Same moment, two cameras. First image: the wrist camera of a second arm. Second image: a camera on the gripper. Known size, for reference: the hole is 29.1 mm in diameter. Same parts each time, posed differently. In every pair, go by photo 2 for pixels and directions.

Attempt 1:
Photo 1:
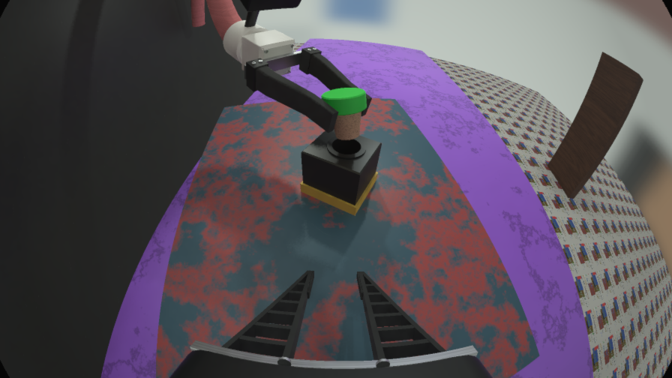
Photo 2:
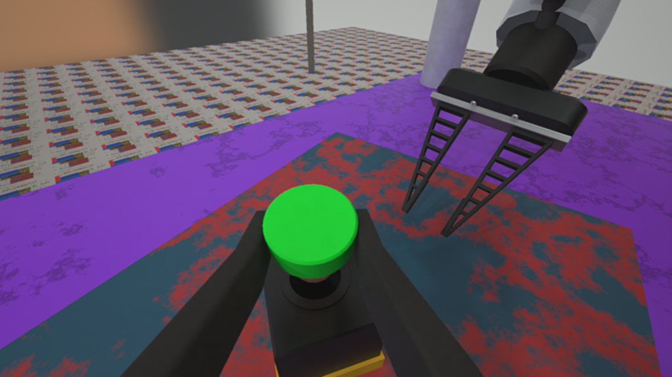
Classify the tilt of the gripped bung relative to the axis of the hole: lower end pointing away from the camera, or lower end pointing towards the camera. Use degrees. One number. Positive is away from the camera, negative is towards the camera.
+13
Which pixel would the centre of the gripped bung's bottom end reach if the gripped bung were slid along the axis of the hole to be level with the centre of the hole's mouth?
(315,275)

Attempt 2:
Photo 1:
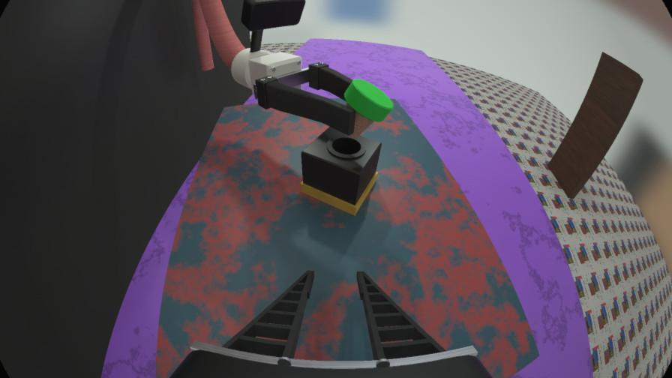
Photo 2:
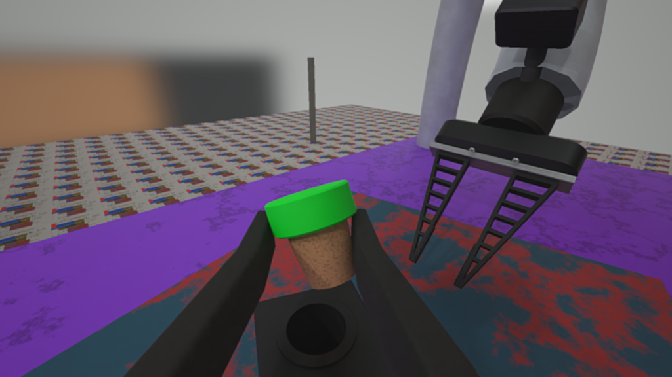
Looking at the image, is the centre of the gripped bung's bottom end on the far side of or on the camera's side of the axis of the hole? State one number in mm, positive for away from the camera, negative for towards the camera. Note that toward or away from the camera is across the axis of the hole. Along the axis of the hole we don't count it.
+6.2
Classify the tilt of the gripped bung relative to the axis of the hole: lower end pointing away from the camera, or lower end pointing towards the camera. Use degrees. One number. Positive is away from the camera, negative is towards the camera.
-21
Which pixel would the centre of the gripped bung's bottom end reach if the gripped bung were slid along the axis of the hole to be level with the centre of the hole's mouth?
(332,315)

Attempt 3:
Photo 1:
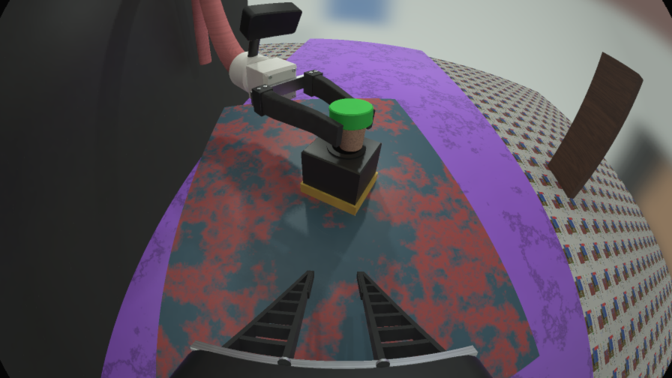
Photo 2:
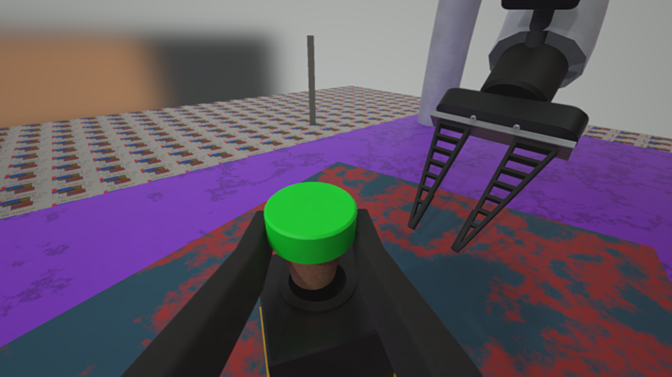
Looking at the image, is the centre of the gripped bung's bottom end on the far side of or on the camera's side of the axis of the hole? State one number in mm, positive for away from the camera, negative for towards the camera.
+3.7
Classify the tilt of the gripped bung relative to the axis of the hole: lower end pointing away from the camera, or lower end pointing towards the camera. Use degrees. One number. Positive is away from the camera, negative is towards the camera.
+6
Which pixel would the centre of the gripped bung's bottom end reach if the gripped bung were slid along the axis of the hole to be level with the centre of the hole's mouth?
(313,272)

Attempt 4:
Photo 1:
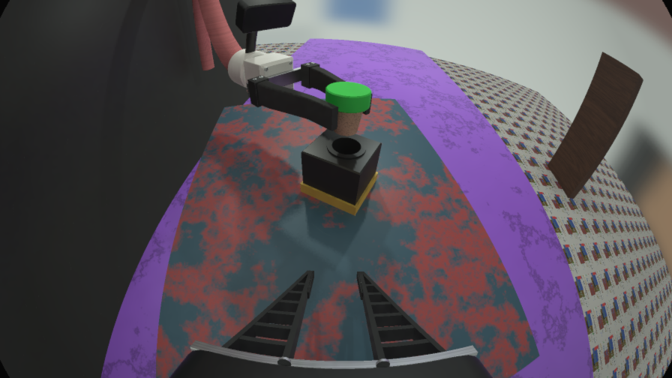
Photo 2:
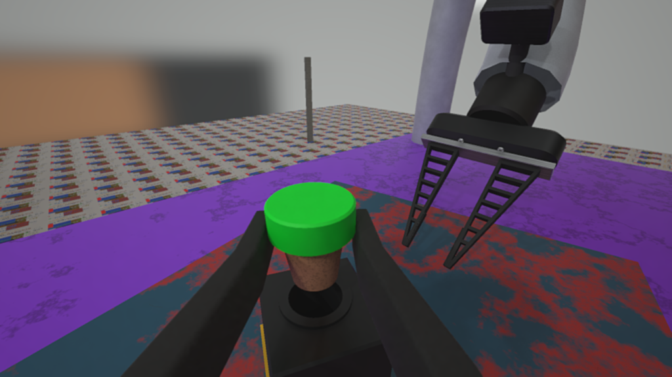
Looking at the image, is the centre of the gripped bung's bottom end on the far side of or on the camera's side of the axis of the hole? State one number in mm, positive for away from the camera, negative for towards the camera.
-2.9
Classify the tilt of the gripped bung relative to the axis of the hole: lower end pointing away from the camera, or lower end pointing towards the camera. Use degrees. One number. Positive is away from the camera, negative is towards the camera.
+1
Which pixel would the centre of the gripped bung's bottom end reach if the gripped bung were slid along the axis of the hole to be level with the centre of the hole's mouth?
(316,299)
